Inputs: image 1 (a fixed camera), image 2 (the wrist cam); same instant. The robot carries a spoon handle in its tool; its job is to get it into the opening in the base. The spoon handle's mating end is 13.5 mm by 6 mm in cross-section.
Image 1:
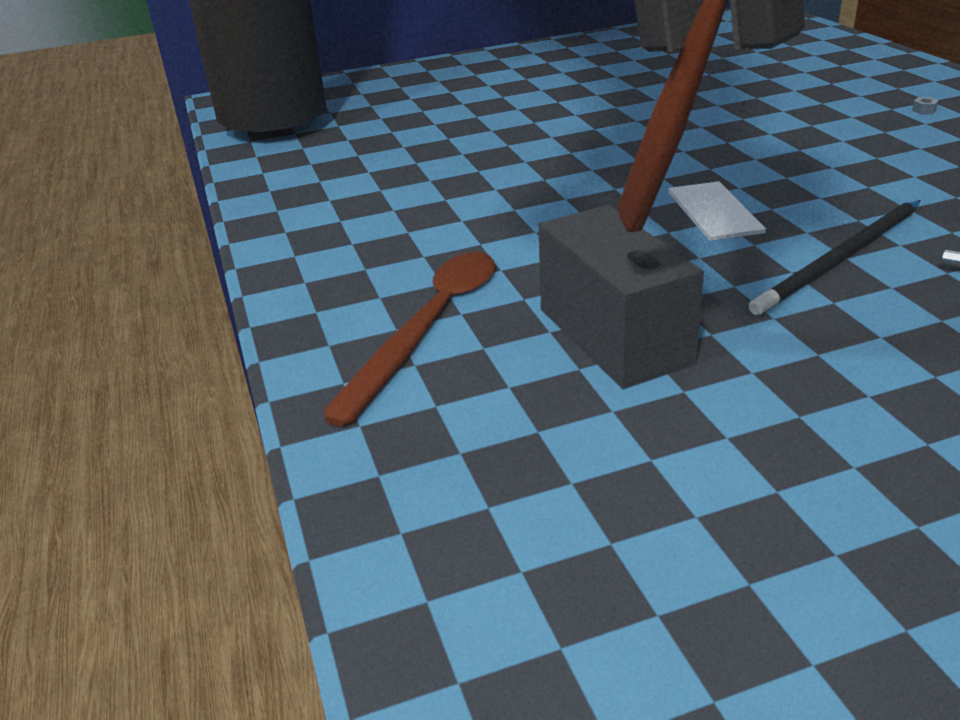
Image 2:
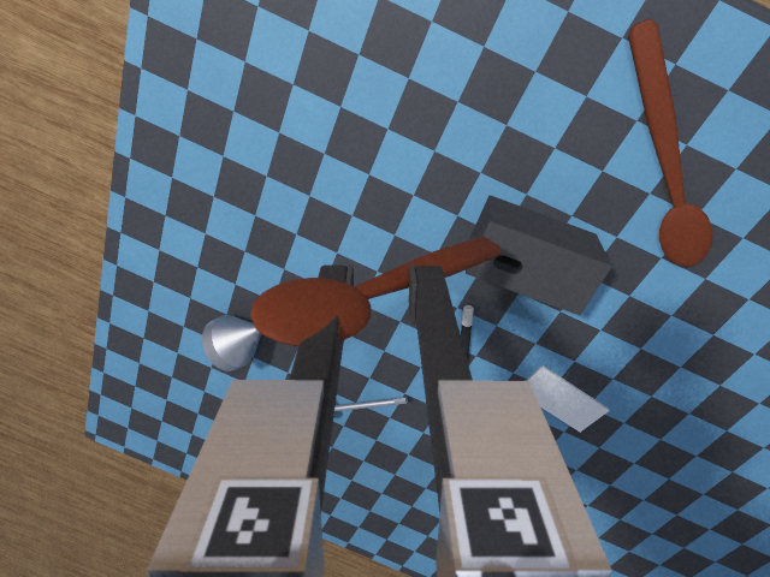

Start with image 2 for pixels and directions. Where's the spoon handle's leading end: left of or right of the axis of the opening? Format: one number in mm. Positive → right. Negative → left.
-7
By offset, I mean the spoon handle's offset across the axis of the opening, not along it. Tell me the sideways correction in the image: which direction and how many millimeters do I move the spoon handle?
Right, 7 mm
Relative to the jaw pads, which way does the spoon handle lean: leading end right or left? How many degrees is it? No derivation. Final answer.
right, 36.6°
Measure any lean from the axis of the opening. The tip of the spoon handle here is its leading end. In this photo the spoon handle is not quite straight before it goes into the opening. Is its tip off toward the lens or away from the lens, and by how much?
Away from the lens, 17.3°
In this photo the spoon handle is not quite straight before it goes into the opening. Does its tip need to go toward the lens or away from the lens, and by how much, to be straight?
Toward the lens, 17.3°
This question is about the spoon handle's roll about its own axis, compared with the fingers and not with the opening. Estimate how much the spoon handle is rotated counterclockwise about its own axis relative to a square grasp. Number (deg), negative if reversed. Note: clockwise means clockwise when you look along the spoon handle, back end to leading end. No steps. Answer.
-25.5
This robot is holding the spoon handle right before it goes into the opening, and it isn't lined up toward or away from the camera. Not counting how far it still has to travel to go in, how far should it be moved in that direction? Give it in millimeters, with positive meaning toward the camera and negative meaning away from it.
-26 mm
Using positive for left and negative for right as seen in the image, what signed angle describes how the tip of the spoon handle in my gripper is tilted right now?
-23.8°
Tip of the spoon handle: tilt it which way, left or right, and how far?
23.8° to the left
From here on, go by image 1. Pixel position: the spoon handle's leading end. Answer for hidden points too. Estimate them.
[627, 223]
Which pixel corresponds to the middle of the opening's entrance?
[643, 259]
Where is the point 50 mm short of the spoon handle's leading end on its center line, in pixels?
[667, 124]
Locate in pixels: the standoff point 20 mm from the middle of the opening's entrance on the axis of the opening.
[645, 213]
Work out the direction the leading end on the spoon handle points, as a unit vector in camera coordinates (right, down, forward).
[-0.09, 0.46, 0.88]
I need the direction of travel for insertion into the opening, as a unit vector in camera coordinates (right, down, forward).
[0.06, 0.82, 0.57]
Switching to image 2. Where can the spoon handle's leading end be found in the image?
[492, 245]
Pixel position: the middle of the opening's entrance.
[507, 264]
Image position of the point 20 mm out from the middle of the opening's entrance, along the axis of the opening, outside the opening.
[509, 282]
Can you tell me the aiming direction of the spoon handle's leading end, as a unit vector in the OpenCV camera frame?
[0.59, -0.20, 0.78]
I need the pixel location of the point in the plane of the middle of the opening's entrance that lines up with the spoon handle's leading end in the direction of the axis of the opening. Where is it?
[491, 223]
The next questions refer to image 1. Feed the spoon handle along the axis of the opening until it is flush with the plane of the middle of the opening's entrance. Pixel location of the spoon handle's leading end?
[625, 292]
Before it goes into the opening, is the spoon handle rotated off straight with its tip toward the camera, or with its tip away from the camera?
It's rotated with its tip away from the camera.
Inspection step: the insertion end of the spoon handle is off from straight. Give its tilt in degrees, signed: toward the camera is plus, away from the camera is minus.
-26.5°
